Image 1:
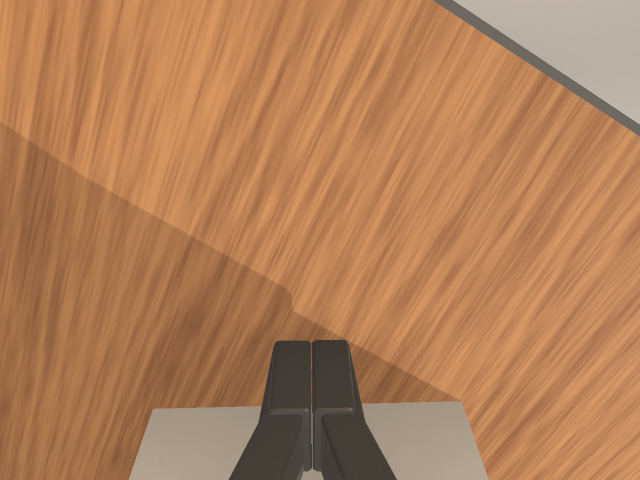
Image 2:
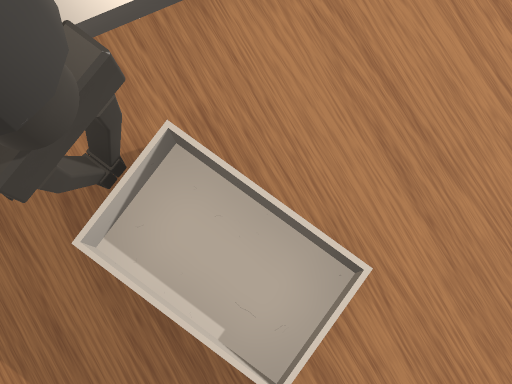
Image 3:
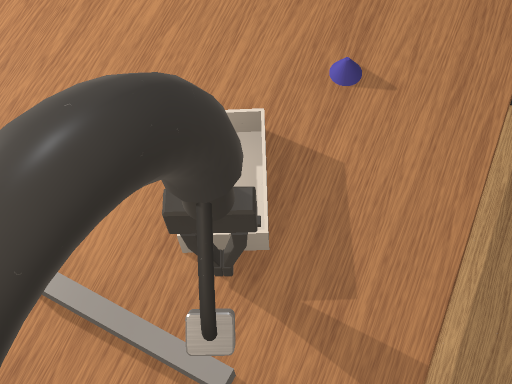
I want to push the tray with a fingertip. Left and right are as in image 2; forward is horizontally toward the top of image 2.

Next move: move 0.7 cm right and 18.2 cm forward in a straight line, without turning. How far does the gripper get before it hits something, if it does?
About 9.4 cm
